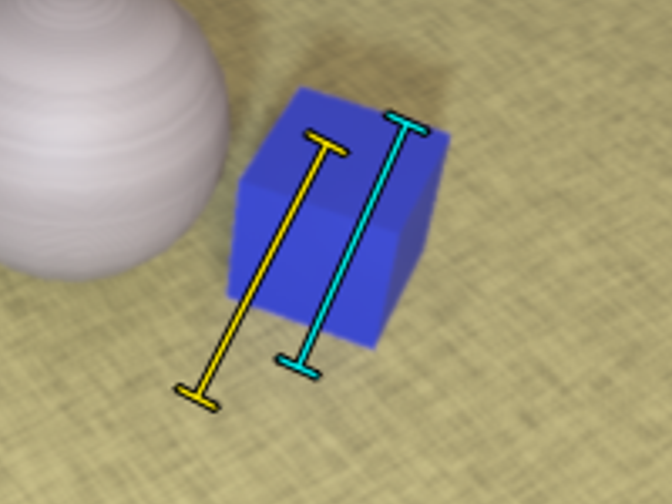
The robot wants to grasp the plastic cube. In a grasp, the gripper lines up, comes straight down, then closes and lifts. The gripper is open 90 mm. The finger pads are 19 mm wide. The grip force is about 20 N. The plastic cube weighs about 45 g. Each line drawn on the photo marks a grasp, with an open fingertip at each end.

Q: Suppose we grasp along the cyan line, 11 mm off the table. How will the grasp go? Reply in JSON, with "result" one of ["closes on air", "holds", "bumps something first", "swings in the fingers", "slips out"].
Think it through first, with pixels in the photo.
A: Open fingertips: (298, 367) and (406, 123)
Way in: clear.
The fingers overlap it by 26 mm from their tips.
Width at the pads: 36 mm
Once gripped, the pads press on it head-on.
Weight: about 45 g
Center of mass: (337, 217), 5 mm horizontally from the middle of where it's gripped
The pads can hold that.
Answer: {"result": "holds"}
